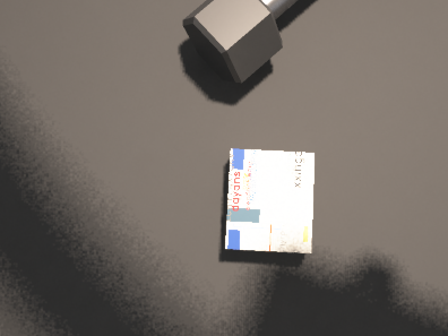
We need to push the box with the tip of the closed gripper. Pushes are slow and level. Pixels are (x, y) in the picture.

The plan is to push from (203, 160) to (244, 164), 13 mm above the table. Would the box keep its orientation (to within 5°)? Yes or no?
No
